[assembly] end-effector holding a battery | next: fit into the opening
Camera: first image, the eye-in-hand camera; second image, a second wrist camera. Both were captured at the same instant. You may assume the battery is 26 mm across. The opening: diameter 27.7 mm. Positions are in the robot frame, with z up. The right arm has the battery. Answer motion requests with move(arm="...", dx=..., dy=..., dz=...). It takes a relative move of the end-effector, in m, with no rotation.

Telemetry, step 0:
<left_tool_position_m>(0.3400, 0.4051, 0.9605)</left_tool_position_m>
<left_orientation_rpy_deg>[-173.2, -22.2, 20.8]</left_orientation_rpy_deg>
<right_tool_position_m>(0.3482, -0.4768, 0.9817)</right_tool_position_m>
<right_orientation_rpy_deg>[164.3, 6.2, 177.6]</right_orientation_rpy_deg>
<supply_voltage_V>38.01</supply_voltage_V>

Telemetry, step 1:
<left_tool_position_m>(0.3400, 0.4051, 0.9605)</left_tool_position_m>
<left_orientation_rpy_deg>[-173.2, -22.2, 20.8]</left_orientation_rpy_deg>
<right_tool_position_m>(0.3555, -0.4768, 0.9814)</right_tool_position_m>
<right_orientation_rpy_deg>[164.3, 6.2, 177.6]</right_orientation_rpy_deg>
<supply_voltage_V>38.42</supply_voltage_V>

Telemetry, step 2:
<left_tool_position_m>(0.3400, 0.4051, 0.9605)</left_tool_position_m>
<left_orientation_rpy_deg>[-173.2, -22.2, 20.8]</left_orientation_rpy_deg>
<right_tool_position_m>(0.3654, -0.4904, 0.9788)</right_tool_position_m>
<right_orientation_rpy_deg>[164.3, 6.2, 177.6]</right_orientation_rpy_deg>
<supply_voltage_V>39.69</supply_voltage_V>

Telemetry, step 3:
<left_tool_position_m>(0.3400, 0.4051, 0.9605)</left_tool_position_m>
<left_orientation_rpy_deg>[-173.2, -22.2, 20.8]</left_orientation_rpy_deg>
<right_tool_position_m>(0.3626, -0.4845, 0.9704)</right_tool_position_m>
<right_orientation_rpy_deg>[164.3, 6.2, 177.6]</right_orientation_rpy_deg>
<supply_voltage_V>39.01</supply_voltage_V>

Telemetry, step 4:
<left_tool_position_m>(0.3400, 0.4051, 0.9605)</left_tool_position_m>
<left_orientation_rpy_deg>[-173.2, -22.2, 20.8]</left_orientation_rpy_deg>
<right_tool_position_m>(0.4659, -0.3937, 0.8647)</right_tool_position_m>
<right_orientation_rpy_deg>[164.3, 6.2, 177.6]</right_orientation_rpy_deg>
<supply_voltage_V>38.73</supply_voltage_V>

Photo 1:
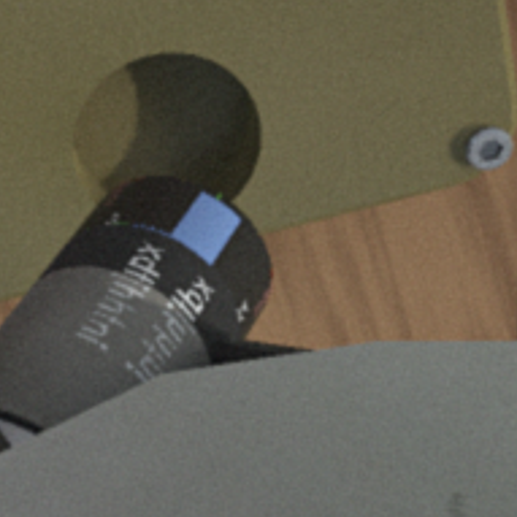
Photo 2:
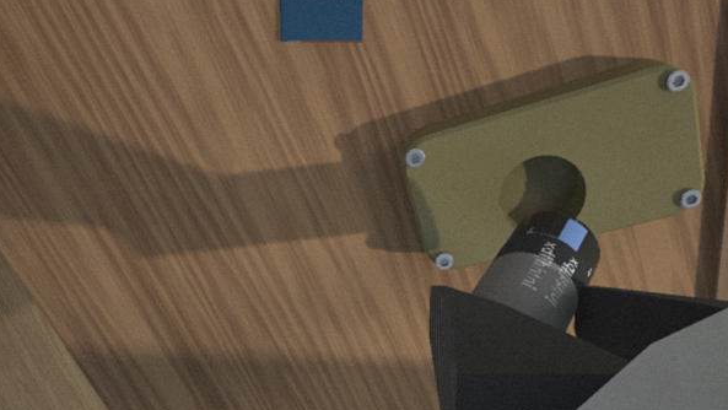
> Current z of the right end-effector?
0.8647
